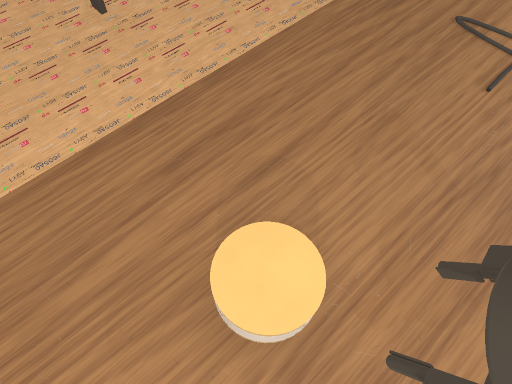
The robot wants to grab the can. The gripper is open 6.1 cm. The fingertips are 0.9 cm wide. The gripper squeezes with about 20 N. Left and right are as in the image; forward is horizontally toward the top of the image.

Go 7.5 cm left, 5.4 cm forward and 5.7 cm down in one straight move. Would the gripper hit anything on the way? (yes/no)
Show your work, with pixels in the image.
Path of the gripper's tip: [417, 311] to [282, 258]
Height above the table: 7.2 cm to 1.5 cm
After 6.6 cm, a finger hits the can at [306, 314].
Answer: yes
